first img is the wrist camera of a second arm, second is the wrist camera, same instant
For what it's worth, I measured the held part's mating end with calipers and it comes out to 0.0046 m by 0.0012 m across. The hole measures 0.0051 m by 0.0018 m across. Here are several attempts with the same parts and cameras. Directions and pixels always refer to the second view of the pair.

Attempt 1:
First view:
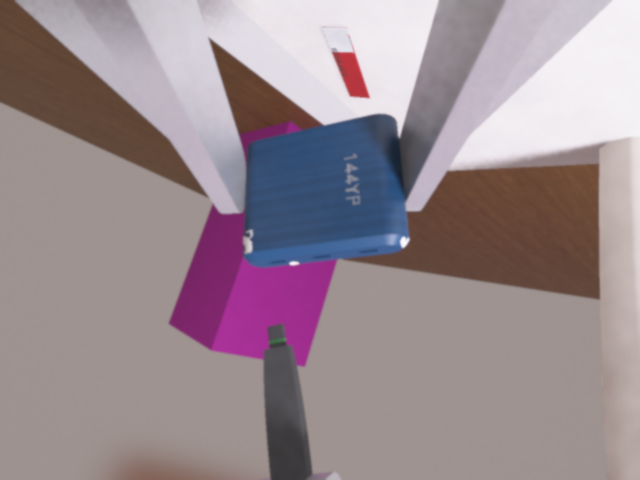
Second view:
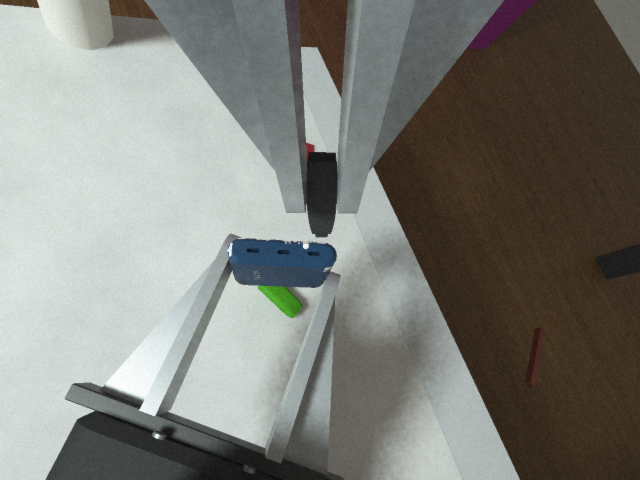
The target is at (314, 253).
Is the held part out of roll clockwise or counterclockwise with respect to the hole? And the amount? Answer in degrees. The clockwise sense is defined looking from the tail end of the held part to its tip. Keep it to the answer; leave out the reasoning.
0°
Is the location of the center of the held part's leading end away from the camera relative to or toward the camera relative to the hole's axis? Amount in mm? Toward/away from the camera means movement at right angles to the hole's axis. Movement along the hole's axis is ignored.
away, 1.4 mm
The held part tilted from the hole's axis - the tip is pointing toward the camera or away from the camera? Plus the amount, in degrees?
away, 3°
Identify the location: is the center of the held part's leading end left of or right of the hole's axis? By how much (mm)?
right, 0.3 mm

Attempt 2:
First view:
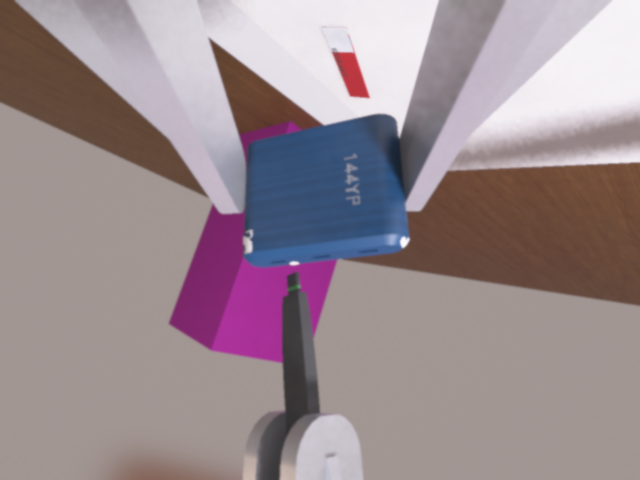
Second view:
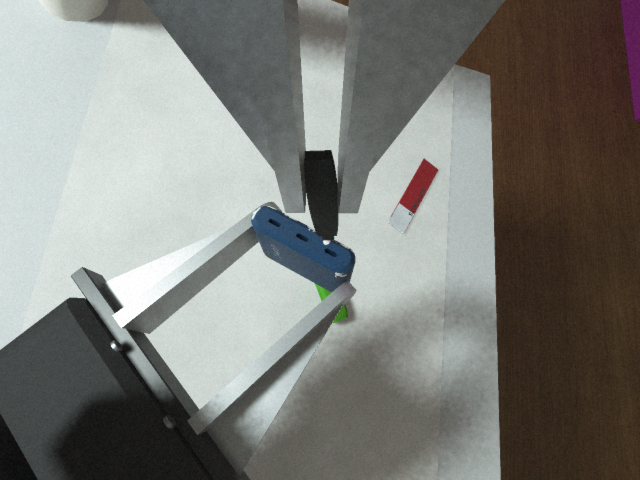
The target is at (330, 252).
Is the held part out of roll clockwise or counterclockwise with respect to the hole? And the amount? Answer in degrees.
counterclockwise, 29°
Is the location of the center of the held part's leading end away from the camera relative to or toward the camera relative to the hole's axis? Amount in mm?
away, 4.3 mm
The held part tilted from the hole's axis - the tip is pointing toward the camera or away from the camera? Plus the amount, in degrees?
toward, 2°
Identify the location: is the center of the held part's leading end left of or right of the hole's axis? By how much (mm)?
left, 1.3 mm

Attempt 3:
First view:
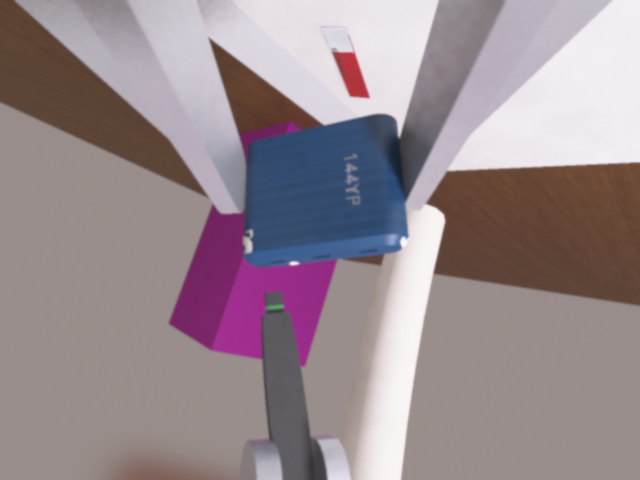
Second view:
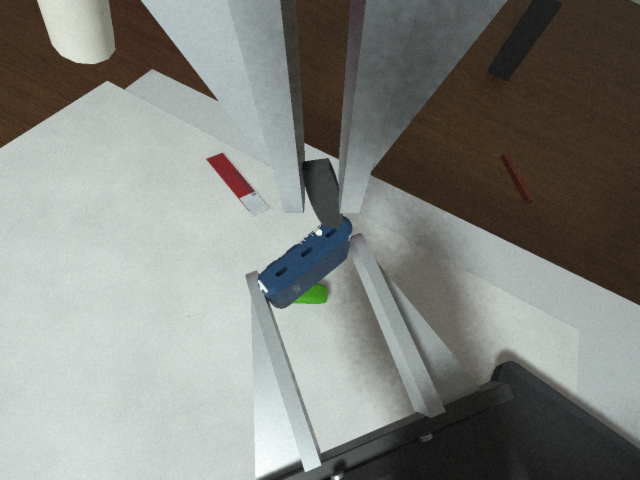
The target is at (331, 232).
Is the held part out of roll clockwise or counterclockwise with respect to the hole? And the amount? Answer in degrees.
clockwise, 35°
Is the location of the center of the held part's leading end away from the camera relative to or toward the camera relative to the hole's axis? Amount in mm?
toward, 0.3 mm
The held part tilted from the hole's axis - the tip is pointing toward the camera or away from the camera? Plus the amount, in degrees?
away, 5°
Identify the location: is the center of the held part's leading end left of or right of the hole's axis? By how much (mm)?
right, 1.1 mm

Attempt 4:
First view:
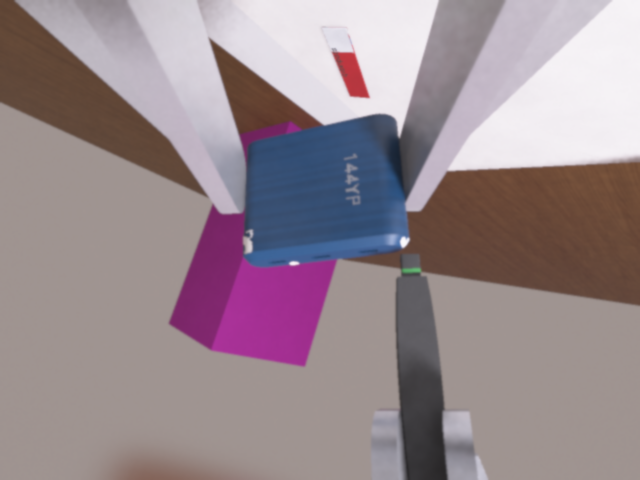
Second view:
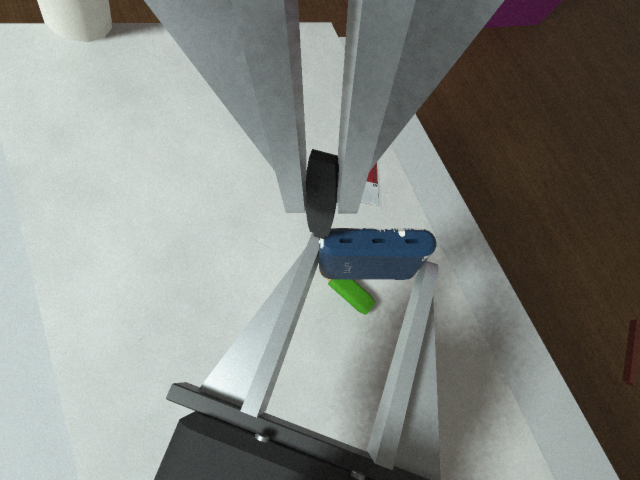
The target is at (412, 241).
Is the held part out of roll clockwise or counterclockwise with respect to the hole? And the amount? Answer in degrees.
clockwise, 16°
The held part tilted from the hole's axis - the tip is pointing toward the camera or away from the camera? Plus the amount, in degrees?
toward, 1°
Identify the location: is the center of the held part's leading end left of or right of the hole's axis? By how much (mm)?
left, 32.7 mm
